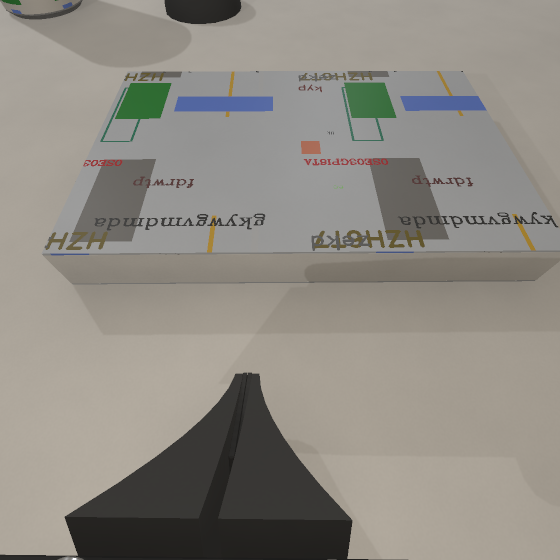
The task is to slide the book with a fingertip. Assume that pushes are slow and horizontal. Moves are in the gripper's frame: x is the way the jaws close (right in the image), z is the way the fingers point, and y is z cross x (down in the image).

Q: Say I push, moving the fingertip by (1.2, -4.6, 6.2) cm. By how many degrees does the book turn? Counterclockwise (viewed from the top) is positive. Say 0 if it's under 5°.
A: 0

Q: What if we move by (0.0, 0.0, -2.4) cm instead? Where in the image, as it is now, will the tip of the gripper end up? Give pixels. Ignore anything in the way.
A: (237, 443)

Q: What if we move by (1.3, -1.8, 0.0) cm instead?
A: (292, 331)
